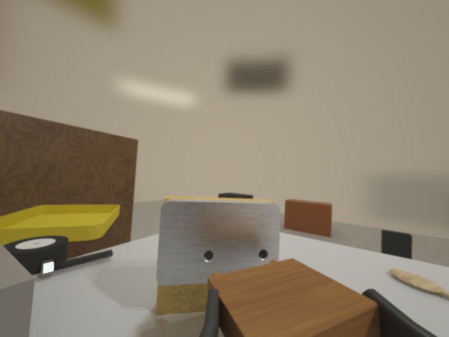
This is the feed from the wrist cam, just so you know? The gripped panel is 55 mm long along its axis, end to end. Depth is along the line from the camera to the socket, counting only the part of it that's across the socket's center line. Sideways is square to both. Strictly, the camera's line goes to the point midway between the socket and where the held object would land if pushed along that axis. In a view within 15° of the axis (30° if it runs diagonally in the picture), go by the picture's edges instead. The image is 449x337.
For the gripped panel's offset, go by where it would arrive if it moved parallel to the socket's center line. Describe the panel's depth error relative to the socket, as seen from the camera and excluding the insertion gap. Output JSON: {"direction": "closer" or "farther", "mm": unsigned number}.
{"direction": "farther", "mm": 2}
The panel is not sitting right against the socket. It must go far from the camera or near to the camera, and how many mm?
Near to the camera, by 2 mm.
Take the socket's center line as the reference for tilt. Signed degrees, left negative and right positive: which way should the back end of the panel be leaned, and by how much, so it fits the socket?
-11.3°
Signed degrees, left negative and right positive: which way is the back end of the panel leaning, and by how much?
+11.3°
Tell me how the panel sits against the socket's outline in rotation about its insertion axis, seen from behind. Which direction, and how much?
Counterclockwise, 3.4 degrees
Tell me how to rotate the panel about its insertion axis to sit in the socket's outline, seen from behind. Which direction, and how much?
Clockwise, 3.4 degrees
